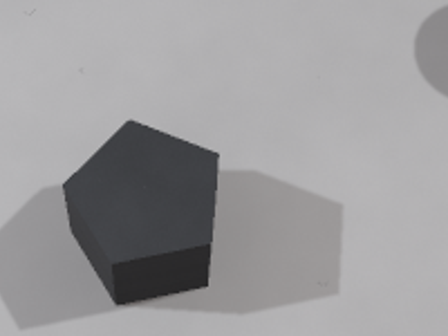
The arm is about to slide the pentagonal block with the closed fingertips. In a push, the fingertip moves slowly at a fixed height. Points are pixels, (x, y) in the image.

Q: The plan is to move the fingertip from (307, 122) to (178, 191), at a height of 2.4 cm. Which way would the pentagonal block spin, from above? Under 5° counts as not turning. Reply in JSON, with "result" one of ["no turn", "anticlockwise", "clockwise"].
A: {"result": "no turn"}

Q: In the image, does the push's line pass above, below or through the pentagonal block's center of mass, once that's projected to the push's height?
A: Through it

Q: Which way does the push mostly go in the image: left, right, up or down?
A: left
